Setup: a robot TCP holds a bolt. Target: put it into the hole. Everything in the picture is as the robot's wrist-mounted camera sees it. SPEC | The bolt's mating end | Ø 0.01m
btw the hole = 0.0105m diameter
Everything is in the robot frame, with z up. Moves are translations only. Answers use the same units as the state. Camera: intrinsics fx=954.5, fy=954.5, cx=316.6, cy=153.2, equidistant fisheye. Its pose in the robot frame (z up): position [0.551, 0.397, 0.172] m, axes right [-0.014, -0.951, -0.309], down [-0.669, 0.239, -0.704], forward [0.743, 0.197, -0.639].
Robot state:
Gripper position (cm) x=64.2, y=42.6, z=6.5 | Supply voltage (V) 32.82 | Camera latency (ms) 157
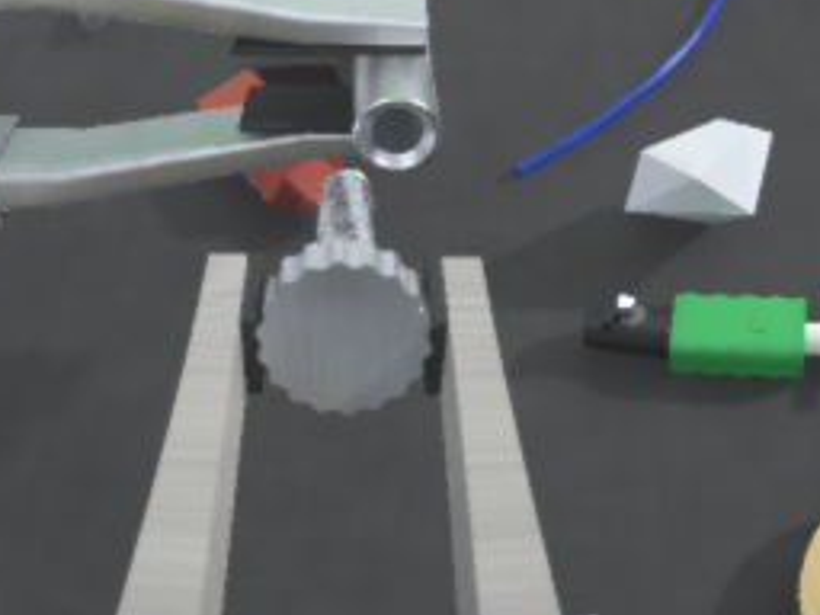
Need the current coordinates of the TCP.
x=64.2, y=42.6, z=6.5
